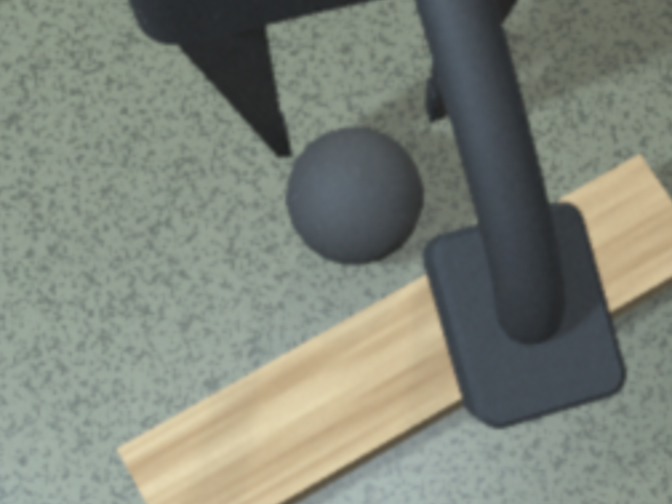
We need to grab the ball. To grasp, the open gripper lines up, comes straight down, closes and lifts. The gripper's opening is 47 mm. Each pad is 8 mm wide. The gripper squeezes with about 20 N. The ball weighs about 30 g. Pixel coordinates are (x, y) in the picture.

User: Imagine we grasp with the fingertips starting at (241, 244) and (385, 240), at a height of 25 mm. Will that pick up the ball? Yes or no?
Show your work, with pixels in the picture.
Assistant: Way in: a finger hits the ball at (386, 217).
Answer: No
